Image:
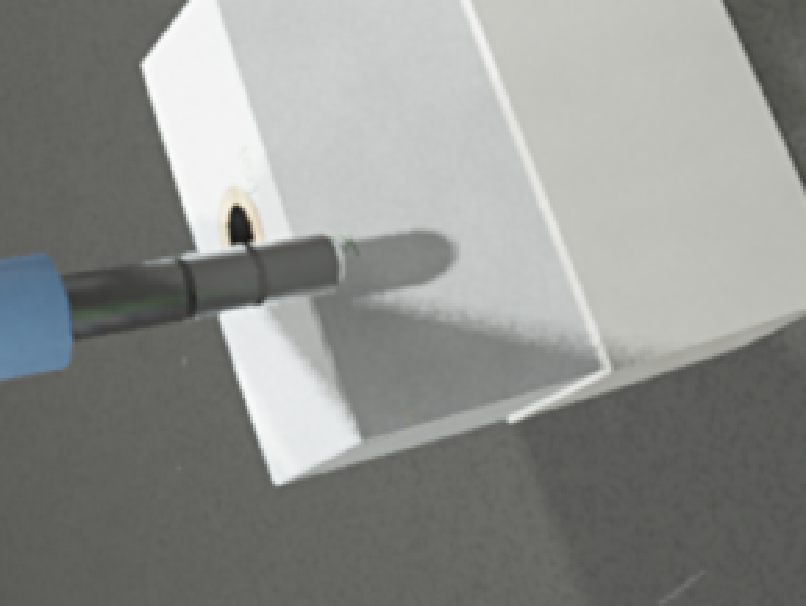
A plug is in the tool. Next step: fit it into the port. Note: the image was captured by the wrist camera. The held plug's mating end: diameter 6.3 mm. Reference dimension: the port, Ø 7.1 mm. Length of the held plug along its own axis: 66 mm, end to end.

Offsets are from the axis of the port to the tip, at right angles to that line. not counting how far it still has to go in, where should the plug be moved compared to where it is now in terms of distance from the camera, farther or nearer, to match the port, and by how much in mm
farther, 20 mm
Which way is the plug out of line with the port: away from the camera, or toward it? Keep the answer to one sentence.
It is out of line toward the camera.
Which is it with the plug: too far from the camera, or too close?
Too close to the camera, 20 mm.
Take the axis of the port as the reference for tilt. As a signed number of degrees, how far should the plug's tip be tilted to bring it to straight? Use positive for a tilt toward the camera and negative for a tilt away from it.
-5.0°
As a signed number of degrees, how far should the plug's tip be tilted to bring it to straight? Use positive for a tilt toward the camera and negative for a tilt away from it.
-5.0°
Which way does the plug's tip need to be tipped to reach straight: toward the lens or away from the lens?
Away from the lens, by 5.0°.
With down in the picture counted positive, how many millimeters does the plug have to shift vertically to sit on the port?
-5 mm
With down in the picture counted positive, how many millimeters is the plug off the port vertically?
5 mm
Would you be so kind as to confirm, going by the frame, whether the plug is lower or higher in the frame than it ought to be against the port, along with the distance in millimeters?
Lower, 5 mm
